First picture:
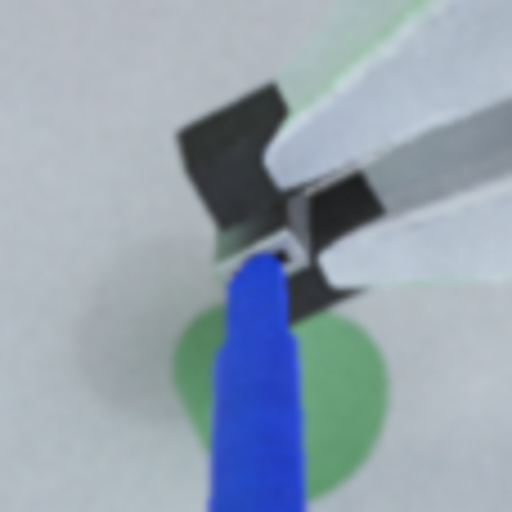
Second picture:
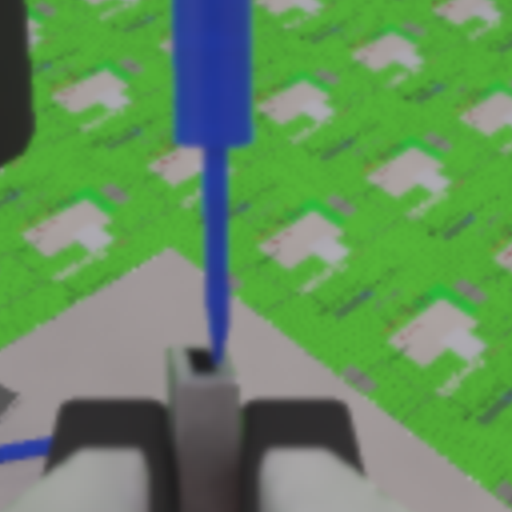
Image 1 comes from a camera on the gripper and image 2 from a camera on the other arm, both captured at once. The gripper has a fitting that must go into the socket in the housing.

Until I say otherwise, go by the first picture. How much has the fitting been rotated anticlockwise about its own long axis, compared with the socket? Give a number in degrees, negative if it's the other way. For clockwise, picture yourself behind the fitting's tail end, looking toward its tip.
-3

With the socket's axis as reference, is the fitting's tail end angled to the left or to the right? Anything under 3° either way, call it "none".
none

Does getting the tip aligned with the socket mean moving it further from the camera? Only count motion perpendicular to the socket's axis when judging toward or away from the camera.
Yes

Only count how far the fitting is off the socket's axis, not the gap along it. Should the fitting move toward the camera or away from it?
away

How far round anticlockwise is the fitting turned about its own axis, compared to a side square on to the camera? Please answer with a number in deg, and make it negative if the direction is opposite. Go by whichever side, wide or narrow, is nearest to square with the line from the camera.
29
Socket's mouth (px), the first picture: (261, 267)
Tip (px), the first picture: (256, 259)
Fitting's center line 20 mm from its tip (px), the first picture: (256, 386)
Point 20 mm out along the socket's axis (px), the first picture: (262, 395)
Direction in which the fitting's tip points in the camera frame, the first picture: [0.00, -0.50, 0.87]
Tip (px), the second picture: (217, 357)
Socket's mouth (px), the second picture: (201, 360)
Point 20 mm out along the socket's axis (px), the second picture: (195, 77)
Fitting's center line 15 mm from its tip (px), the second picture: (214, 149)
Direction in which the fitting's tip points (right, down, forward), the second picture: [0.02, 0.97, 0.24]
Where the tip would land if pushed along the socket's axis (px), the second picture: (217, 359)
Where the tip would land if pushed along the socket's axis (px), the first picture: (256, 258)
